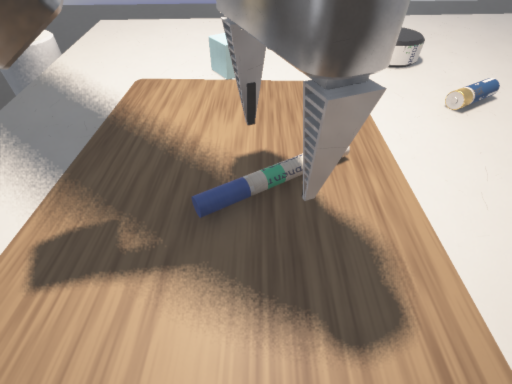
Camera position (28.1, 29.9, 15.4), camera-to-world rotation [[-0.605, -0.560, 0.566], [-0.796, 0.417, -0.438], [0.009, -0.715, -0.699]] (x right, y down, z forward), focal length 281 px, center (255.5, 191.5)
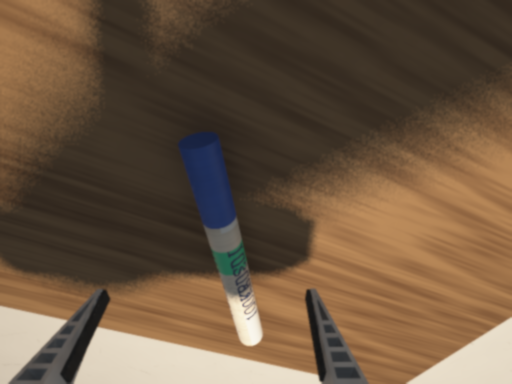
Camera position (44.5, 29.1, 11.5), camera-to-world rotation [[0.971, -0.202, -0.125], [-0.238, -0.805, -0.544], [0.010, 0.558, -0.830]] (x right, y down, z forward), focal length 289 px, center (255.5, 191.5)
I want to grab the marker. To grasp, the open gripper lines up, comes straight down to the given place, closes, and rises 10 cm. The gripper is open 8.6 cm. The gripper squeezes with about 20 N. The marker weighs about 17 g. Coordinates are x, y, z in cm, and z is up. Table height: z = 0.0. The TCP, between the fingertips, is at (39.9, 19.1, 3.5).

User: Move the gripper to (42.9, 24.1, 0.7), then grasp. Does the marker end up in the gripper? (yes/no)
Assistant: yes

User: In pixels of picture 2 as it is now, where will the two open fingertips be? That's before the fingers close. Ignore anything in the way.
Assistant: (138, 148) and (348, 149)

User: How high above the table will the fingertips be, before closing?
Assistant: 0.7 cm
